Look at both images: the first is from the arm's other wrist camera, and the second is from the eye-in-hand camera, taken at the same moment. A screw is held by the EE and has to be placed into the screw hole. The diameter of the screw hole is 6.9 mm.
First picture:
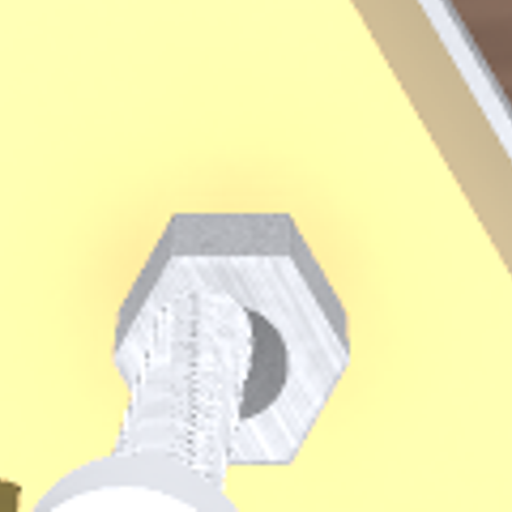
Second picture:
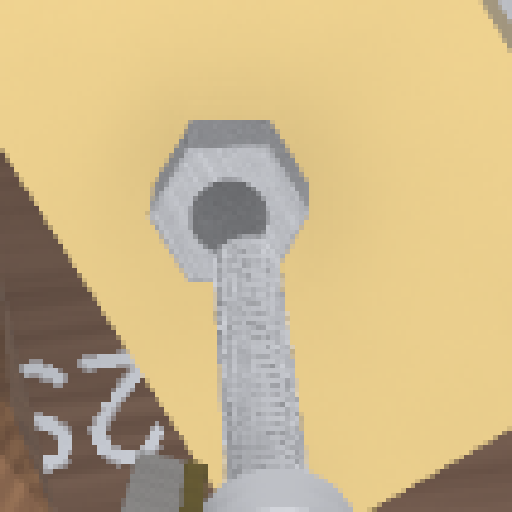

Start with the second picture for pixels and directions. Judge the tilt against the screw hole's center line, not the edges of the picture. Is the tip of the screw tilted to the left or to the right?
The tip is tilted to the left.

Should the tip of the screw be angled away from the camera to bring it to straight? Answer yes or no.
yes

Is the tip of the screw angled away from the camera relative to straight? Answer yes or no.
no

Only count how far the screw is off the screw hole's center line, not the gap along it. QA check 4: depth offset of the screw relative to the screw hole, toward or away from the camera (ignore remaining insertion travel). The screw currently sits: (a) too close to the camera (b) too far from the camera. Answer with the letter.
b

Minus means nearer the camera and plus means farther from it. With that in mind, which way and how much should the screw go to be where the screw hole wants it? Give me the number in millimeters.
-3 mm

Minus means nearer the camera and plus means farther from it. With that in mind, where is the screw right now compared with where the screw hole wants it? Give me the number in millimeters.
+3 mm

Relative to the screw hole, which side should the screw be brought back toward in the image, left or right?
Left

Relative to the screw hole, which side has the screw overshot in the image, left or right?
Right

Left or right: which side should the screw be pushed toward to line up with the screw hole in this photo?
left
